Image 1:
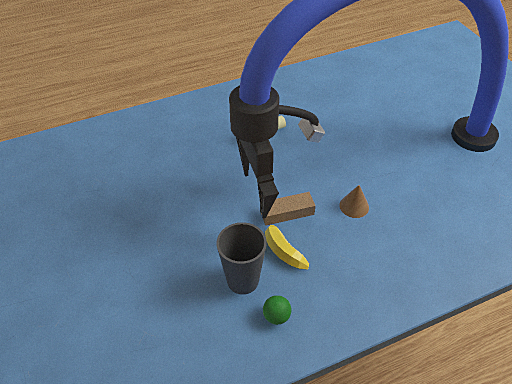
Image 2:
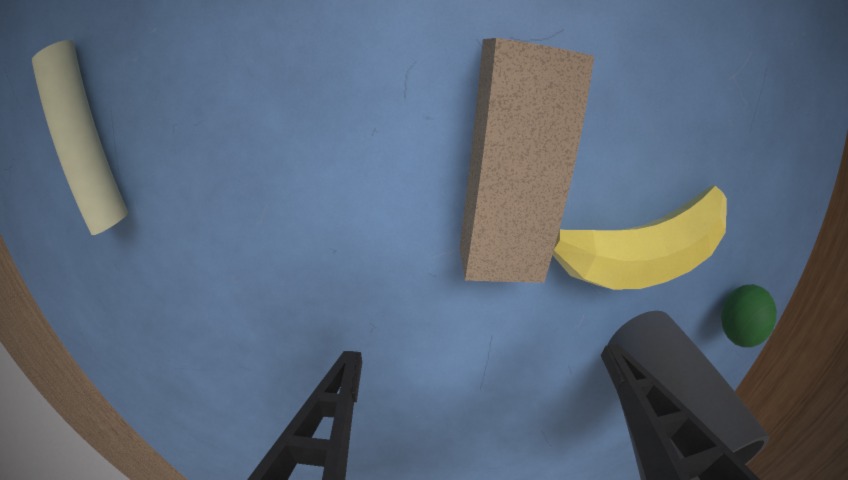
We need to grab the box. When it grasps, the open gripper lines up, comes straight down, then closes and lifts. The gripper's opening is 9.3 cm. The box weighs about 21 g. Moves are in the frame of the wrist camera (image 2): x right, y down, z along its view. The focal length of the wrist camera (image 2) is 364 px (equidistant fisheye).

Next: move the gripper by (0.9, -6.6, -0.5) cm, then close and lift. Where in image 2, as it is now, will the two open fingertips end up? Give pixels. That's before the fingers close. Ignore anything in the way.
(383, 170) and (631, 182)

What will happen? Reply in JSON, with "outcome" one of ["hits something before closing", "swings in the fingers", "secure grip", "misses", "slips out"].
{"outcome": "misses"}

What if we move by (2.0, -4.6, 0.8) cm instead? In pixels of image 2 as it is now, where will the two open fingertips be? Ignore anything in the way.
(417, 230) and (637, 235)

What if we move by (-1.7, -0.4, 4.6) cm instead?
(342, 318) and (531, 319)
